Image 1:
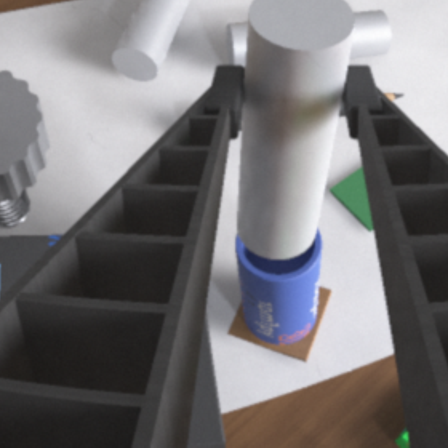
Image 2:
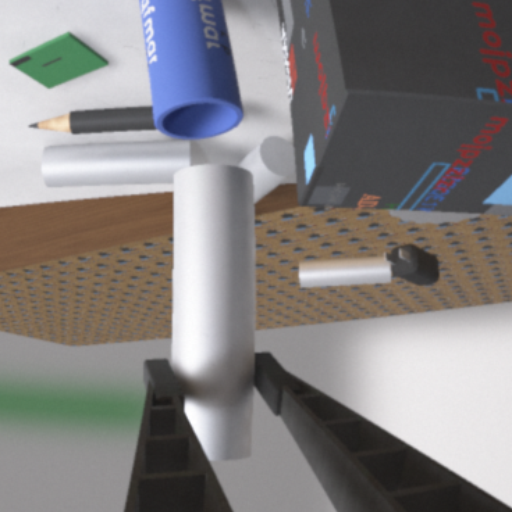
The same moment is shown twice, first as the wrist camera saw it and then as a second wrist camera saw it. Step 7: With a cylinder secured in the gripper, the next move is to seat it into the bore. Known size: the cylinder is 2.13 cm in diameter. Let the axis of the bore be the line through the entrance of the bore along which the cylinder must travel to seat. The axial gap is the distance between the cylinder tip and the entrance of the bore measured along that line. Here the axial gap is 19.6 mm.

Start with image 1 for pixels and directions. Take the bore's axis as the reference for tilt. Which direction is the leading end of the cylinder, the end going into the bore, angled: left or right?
left
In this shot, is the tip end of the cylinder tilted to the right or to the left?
It's tilted to the left.
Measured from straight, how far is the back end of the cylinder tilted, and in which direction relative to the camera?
5°, away from the camera
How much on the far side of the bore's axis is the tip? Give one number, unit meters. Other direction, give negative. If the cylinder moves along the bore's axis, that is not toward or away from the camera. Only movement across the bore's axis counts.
-0.0056
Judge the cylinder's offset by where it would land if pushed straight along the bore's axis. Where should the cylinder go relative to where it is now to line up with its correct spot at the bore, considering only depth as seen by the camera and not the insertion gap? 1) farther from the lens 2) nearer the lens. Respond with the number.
1
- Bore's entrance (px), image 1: [278, 242]
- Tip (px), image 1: [276, 226]
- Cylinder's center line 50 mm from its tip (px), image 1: [292, 95]
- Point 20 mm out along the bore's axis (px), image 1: [277, 208]
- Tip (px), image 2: [213, 176]
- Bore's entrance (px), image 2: [199, 120]
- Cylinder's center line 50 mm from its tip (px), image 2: [213, 367]
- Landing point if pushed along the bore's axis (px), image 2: [204, 111]
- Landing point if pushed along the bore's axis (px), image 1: [277, 259]
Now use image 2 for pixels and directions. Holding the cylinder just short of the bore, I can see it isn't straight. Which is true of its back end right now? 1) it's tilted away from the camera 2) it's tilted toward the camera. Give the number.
1
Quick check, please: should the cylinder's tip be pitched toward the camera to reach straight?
No
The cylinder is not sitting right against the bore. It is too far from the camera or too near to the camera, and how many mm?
Too near to the camera, by 5.3 mm.
